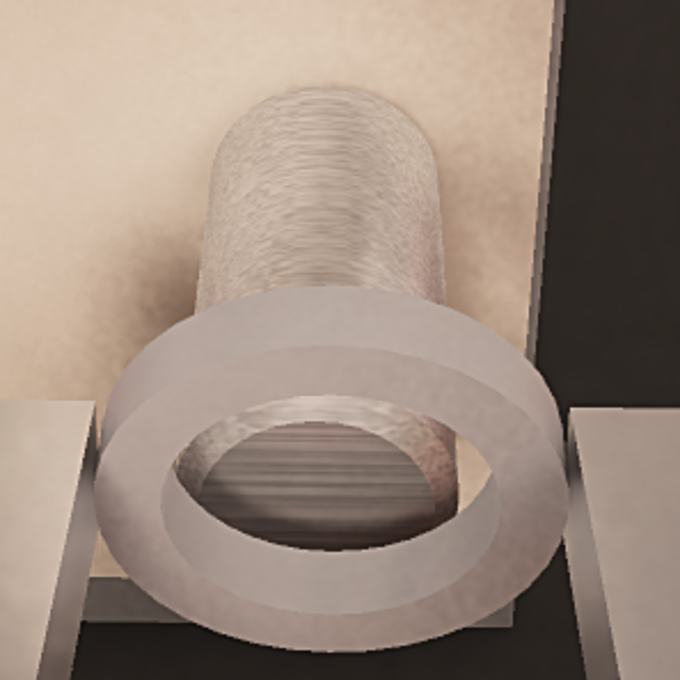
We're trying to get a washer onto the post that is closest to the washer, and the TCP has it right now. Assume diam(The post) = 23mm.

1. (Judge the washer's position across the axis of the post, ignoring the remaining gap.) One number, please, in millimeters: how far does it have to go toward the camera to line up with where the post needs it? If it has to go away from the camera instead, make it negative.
-13.9 mm
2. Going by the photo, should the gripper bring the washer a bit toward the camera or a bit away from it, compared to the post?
A bit away from the camera, 13.9 mm.
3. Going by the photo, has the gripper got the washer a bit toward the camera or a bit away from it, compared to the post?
A bit toward the camera, 13.9 mm.
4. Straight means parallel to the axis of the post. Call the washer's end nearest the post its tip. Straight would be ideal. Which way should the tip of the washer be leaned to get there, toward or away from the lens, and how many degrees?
Away from the lens, 9.2°
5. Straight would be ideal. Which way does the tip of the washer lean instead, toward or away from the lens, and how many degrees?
Toward the lens, 9.2°
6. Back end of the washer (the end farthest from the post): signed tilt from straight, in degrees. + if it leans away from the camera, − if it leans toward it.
9.2°
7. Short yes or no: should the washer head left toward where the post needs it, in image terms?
Yes
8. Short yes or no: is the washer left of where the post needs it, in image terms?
No
